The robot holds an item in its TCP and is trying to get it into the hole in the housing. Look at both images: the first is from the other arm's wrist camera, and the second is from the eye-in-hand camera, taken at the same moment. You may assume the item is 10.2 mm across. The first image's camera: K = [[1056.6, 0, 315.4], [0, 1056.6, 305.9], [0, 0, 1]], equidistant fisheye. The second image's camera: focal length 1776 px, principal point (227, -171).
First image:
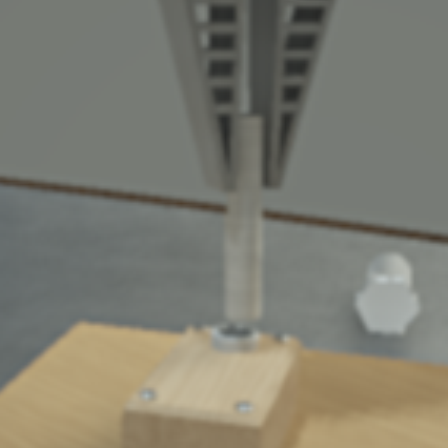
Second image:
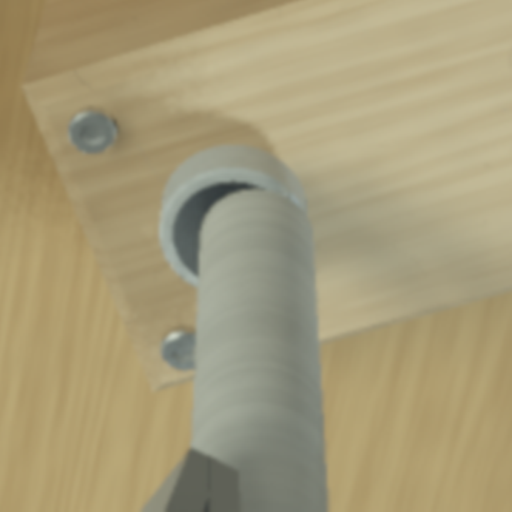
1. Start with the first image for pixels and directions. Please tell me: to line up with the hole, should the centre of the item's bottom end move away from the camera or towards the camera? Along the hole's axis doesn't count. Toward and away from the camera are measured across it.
Away

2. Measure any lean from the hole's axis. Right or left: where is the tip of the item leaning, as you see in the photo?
right

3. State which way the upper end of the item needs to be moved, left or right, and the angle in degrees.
Right, 2 degrees

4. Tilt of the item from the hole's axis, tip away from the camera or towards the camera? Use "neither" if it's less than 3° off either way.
neither

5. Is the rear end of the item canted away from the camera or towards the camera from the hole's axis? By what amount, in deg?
0°
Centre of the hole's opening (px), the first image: (235, 331)
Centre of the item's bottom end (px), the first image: (242, 315)
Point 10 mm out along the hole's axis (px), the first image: (236, 299)
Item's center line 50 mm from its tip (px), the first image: (245, 146)
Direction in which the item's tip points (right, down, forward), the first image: [-0.03, 0.96, 0.29]
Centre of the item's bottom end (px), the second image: (256, 237)
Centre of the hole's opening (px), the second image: (233, 235)
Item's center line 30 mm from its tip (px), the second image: (258, 470)
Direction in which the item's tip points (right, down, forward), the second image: [0.01, -0.36, 0.93]
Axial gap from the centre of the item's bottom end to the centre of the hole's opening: 6 mm
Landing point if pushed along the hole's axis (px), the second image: (257, 201)
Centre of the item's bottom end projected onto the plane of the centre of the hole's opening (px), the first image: (241, 336)

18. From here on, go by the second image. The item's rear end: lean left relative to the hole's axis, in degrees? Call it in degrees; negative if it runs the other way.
-1
